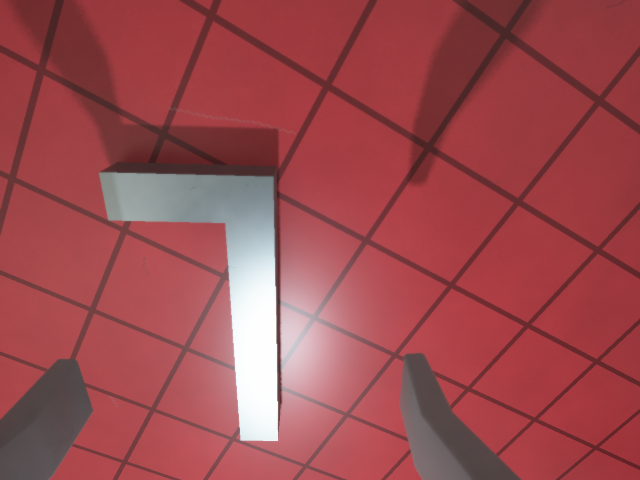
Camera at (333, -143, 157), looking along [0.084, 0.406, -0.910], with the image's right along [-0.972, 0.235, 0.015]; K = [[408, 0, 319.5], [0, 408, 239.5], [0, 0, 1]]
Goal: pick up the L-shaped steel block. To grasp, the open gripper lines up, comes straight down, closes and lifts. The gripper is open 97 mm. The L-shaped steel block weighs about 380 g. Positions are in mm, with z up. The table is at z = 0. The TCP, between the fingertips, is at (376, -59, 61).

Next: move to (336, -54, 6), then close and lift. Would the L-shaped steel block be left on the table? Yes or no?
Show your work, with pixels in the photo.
Open fingertips: (242, 282) and (469, 278)
Their height above the table: 6 mm
Way in: a finger hits the L-shaped steel block at (237, 272).
Answer: Yes

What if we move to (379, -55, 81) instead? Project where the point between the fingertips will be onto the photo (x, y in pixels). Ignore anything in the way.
(226, 452)

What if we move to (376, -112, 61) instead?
(180, 231)

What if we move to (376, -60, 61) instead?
(242, 380)

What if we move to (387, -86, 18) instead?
(210, 253)

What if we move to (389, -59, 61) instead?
(204, 392)
